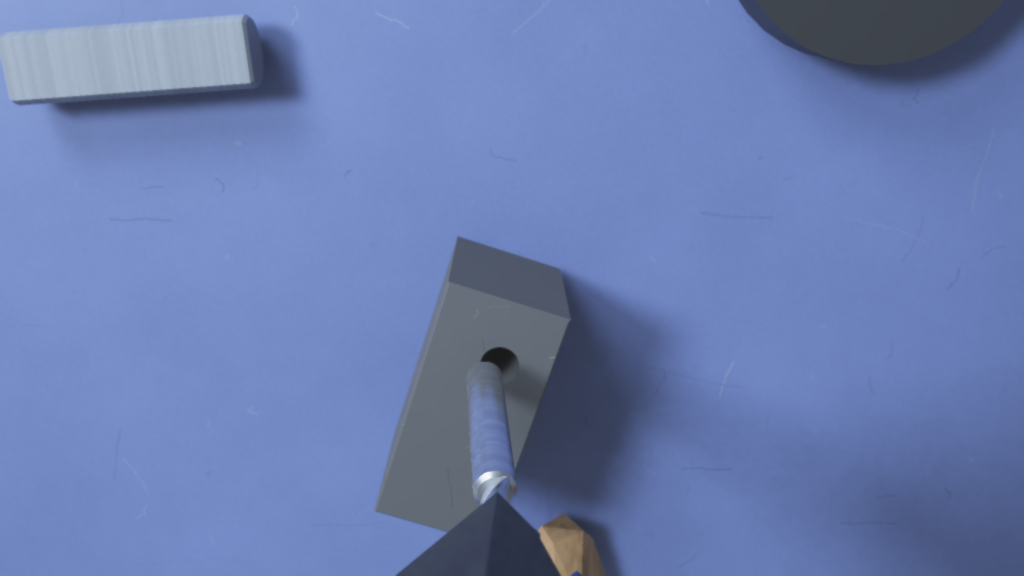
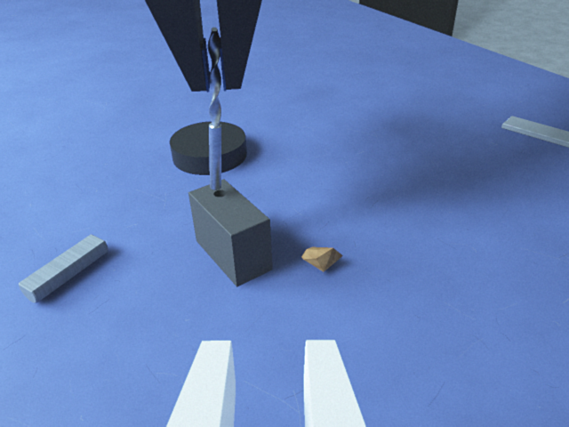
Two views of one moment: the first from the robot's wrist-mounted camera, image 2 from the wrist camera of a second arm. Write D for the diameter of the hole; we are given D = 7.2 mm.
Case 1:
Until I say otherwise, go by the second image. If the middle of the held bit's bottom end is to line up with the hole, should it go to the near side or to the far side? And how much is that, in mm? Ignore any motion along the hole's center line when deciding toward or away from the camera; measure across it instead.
Far side, 2 mm
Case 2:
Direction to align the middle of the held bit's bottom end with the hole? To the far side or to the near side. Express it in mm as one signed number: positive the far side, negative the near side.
2
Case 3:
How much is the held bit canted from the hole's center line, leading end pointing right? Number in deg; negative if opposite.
-5.6
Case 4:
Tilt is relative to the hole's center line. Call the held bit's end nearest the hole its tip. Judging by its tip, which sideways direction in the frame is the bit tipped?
Left
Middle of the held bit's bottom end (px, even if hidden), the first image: (484, 376)
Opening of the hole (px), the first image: (499, 365)
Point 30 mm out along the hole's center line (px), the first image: (498, 434)
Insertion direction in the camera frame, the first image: [-0.01, -0.28, 0.96]
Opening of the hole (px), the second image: (220, 193)
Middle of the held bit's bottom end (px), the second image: (215, 187)
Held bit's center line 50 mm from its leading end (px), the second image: (215, 101)
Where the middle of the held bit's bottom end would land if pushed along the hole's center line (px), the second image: (216, 195)
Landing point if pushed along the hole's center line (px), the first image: (484, 365)
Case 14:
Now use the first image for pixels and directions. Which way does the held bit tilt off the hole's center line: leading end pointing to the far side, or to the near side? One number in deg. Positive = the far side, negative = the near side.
-4.3
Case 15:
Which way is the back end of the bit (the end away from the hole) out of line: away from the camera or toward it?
Away from the camera
